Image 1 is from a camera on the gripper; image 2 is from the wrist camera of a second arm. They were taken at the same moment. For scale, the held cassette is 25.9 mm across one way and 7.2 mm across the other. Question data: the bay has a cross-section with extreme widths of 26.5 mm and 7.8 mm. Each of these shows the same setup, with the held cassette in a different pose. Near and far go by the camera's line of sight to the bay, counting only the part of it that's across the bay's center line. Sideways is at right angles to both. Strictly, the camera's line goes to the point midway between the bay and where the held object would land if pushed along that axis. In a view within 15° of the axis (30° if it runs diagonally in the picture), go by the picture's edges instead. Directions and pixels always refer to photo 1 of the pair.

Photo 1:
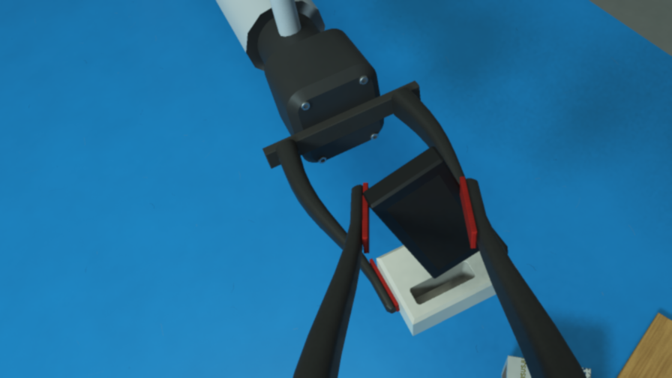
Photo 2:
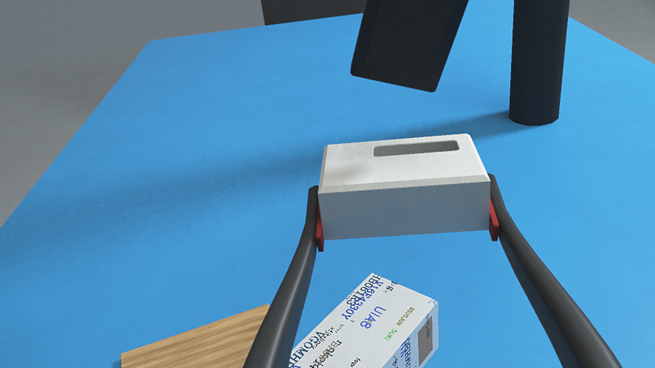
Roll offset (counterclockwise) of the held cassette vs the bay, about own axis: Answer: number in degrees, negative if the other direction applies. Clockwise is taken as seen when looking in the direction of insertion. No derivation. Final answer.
-1.6
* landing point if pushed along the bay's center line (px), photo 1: [455, 277]

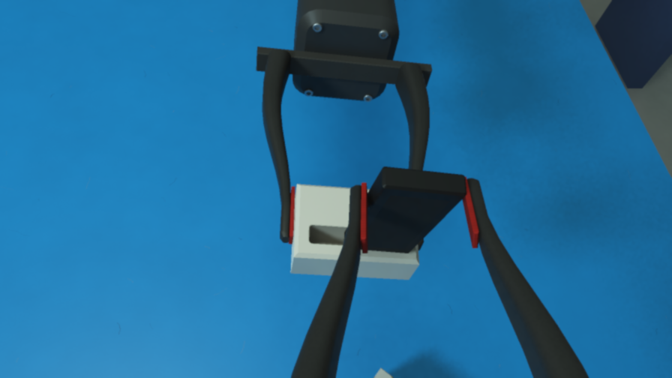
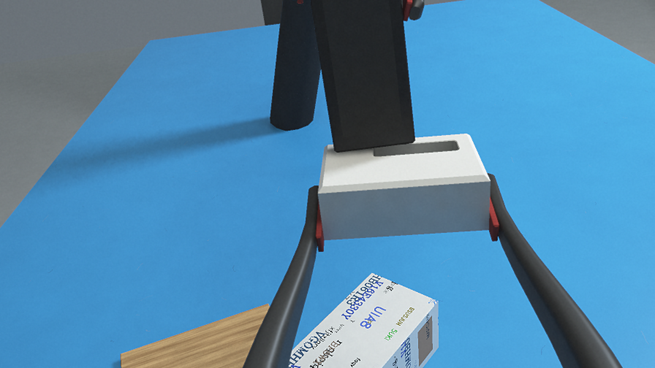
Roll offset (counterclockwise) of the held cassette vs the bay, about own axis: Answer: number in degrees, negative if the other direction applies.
0.0
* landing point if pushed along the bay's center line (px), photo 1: [376, 243]

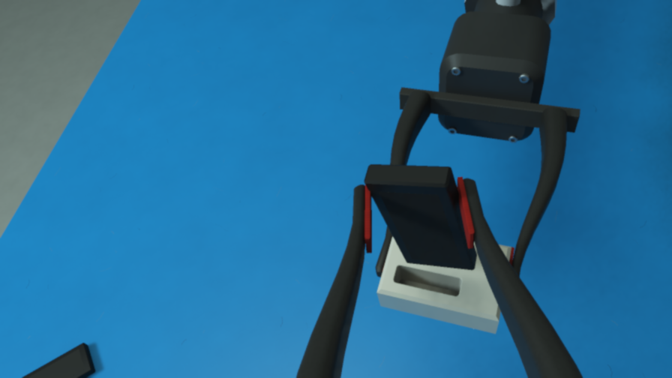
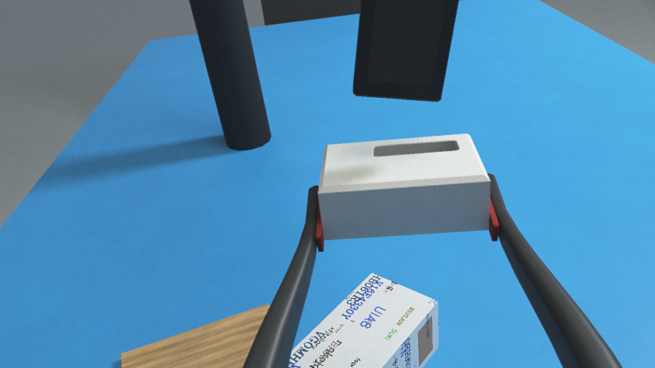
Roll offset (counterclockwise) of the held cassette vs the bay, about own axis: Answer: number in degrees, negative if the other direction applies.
1.9
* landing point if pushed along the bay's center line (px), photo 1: [441, 277]

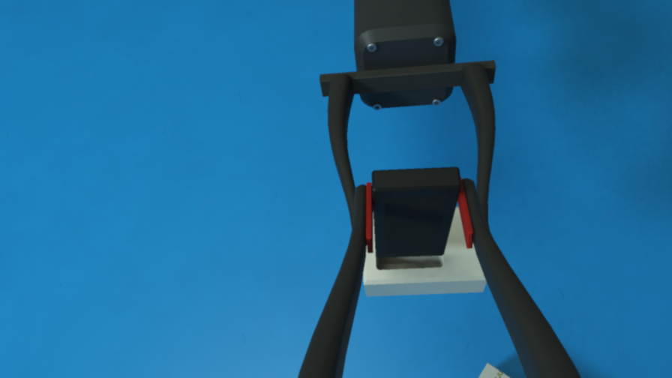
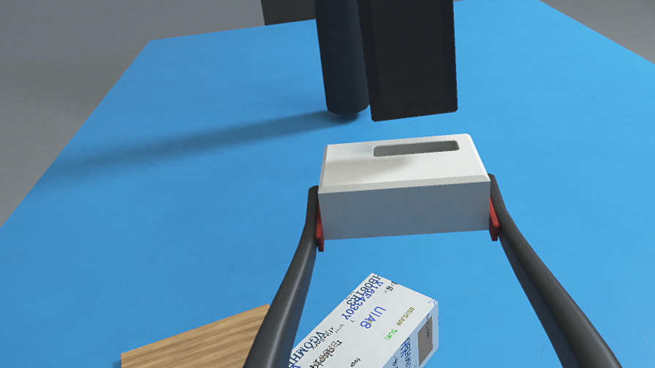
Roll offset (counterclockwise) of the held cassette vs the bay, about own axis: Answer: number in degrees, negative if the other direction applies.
0.0
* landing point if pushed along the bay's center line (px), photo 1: [409, 259]
